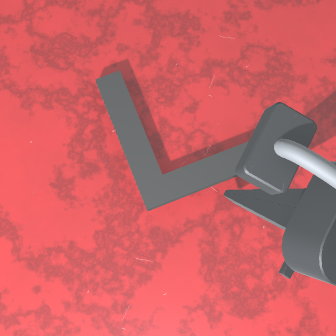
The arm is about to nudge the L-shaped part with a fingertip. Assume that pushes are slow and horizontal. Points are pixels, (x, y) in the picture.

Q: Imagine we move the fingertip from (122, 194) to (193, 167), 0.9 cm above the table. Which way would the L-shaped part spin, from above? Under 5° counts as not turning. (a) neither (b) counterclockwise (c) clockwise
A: b
